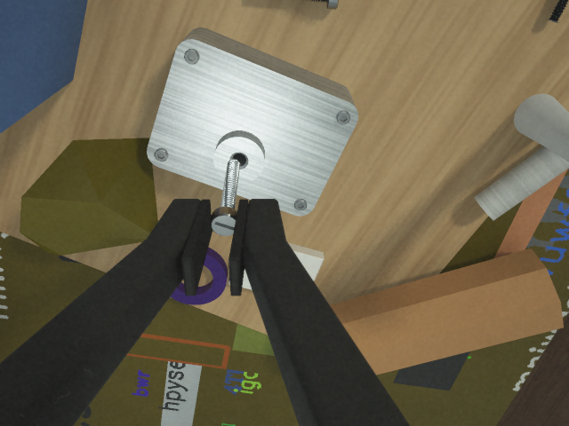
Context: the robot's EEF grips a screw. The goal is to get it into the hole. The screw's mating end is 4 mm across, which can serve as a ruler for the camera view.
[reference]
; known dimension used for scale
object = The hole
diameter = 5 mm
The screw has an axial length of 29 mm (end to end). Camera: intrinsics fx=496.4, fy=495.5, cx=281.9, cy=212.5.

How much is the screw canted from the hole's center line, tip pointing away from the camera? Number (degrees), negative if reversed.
-8

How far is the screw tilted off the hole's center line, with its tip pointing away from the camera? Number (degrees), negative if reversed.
-8

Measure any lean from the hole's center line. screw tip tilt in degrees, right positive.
-2

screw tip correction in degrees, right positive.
2

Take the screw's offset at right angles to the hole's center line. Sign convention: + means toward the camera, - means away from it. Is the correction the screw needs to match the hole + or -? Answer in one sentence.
The correction is -.

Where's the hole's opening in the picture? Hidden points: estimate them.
(239,160)

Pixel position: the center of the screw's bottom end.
(233,164)

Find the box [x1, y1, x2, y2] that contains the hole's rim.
[231, 154, 246, 167]

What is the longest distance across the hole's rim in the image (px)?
14 px

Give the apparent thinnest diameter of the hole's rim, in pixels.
13 px

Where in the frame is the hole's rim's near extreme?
(240,154)

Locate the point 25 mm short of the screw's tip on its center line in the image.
(226,215)

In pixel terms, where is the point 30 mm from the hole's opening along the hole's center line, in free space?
(231,201)

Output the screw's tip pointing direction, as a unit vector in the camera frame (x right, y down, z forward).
[0.00, -0.62, 0.78]

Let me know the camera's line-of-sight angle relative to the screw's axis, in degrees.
33°

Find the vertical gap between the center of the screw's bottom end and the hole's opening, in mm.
22.6 mm

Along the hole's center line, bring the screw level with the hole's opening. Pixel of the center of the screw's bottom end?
(239,136)

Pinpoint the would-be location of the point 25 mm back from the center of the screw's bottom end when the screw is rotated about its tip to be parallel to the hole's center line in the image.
(225,204)
